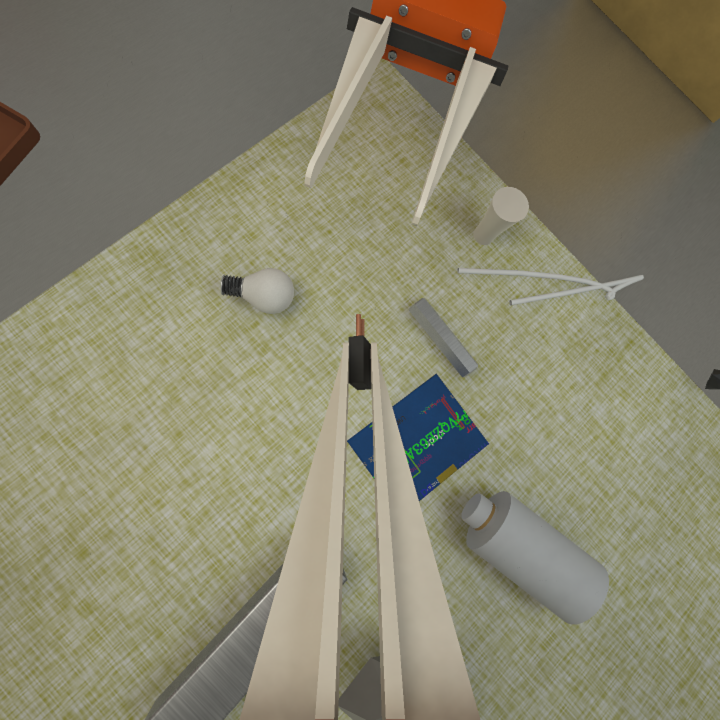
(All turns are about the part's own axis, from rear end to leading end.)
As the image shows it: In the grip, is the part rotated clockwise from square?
no

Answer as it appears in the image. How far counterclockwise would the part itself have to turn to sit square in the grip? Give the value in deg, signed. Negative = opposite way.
-17
